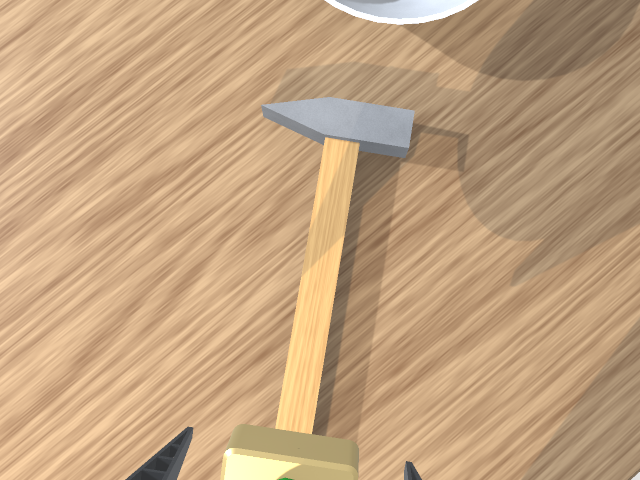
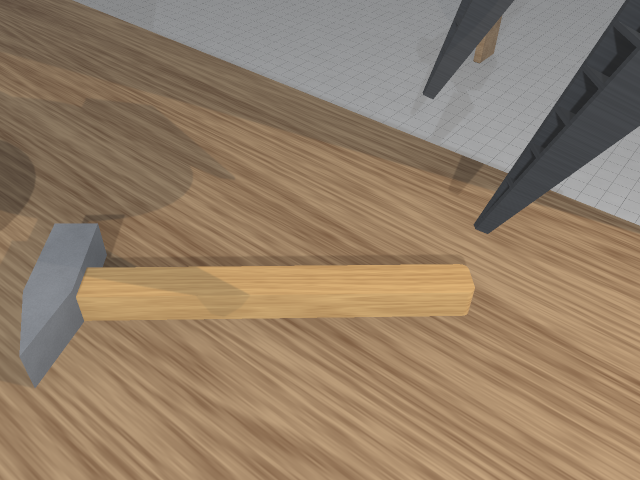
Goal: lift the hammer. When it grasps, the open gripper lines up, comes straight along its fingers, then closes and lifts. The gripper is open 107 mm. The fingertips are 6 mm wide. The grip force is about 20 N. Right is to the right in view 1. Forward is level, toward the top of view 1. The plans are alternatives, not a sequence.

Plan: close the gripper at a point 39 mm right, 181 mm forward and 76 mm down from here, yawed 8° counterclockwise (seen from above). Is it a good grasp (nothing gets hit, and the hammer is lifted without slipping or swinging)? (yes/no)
yes

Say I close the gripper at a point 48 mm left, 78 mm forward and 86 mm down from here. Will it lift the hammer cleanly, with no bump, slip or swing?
No

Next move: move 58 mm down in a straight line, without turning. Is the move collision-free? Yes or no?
Yes

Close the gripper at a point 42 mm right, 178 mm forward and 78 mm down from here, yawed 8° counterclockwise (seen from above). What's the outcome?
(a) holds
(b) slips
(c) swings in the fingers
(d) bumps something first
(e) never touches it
a
